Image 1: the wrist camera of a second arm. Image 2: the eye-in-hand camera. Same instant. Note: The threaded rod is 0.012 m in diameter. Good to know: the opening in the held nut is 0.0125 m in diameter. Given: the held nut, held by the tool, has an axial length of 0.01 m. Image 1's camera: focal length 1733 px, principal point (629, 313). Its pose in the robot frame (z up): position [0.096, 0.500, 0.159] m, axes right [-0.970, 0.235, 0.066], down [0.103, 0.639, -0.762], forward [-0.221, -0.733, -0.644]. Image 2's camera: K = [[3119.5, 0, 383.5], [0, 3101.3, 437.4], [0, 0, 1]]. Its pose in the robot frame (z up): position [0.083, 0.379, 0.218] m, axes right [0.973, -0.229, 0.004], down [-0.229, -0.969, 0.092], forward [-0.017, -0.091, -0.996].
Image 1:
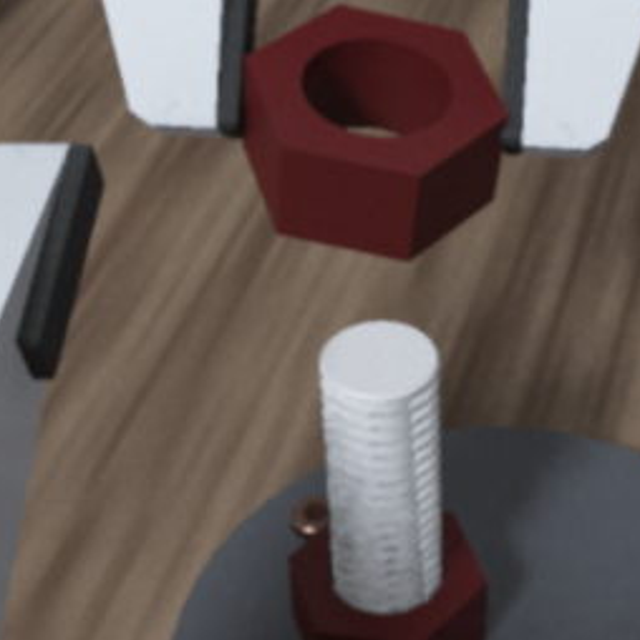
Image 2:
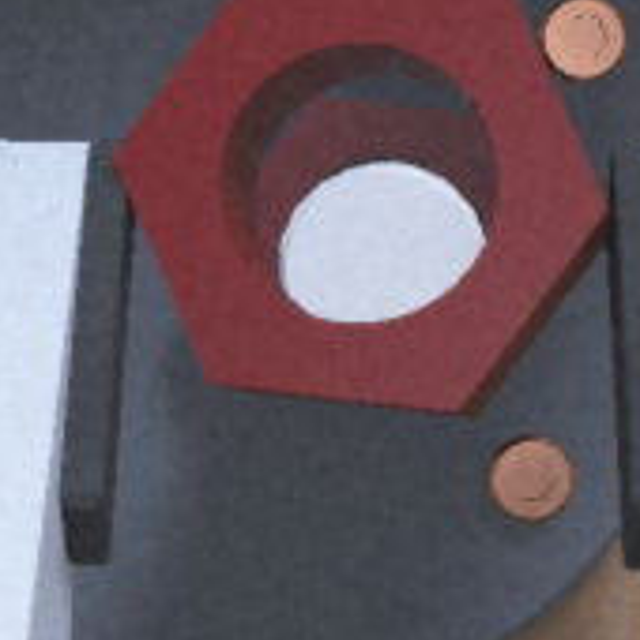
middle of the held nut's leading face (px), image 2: (384, 205)
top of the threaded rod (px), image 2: (384, 269)
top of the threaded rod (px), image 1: (379, 357)
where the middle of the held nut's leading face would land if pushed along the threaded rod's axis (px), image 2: (382, 197)
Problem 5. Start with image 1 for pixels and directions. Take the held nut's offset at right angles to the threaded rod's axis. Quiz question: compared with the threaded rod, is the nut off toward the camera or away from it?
Toward it
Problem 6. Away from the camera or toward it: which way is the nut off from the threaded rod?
toward
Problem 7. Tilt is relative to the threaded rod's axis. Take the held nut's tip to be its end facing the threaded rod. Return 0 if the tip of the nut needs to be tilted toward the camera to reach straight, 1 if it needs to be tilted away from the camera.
0
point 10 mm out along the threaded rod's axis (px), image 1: (376, 278)
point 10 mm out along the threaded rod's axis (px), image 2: (385, 277)
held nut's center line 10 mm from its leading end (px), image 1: (377, 87)
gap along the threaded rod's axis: 24.9 mm
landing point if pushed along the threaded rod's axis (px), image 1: (376, 385)
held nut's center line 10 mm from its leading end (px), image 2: (358, 182)
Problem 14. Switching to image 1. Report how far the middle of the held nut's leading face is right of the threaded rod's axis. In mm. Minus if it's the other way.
-0.4
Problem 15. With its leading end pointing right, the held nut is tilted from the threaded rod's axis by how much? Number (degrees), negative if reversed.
-5.7
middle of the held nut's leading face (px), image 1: (368, 175)
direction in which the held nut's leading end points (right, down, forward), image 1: [-0.18, 0.67, 0.72]
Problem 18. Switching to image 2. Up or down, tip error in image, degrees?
Down 6.7°
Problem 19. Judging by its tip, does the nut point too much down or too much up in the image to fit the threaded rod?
down
